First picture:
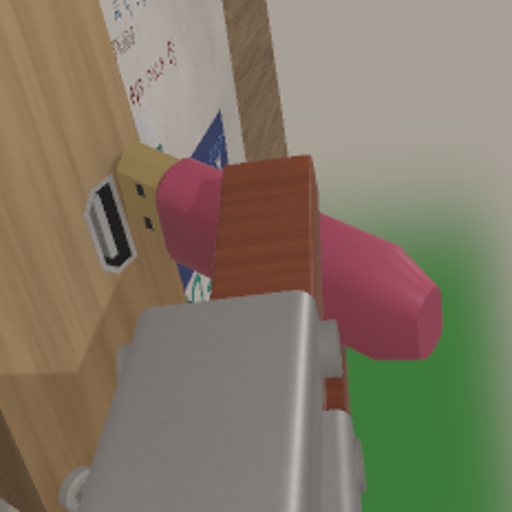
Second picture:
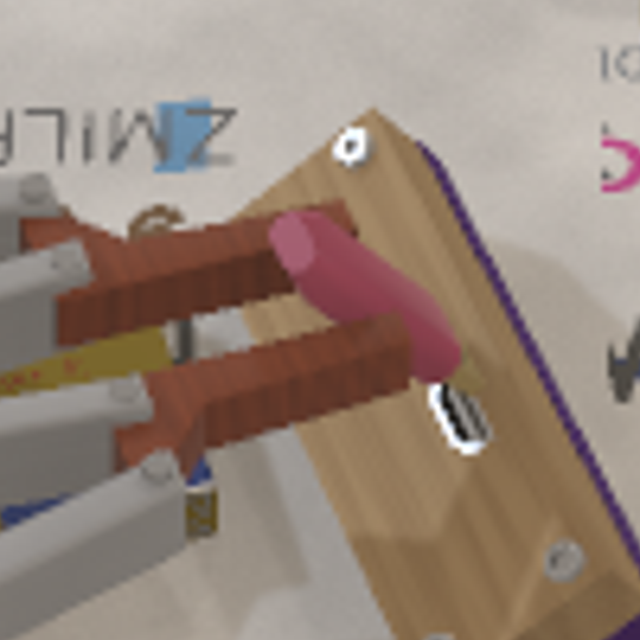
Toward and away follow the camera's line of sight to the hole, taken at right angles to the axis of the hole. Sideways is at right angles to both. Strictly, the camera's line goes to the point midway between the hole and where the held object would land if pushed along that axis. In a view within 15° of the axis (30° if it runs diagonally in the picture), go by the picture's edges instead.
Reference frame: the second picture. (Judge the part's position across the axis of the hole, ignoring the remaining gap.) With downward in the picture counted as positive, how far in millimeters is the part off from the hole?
-5.8 mm

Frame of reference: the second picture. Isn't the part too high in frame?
Yes

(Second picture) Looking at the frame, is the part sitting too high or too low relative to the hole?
Too high

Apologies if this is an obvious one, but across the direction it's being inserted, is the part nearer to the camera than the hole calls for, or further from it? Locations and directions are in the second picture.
further

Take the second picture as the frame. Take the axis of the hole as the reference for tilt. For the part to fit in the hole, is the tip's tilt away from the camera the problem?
Yes

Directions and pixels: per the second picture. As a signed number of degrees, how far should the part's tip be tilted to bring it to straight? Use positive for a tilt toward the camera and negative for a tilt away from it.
+4°
